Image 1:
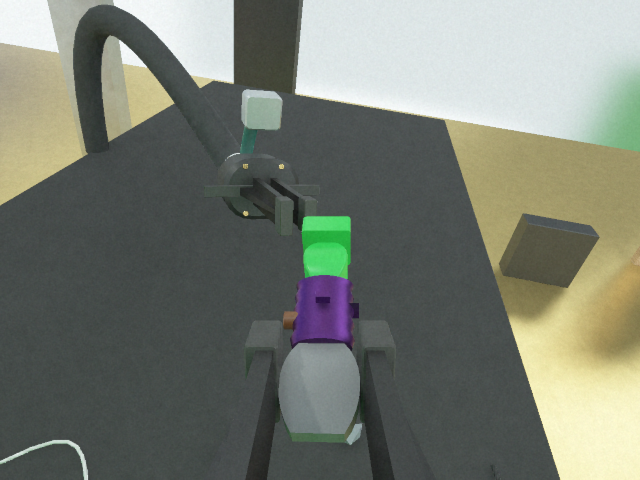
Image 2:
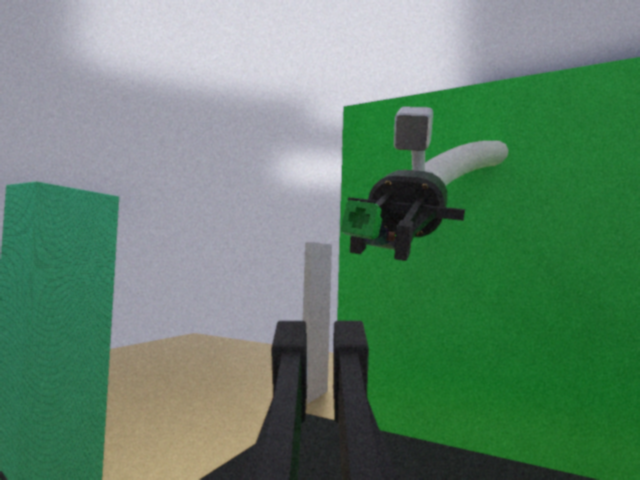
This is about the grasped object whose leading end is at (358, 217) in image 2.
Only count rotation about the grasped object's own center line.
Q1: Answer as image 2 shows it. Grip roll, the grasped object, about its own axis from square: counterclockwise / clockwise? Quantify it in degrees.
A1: 3° clockwise
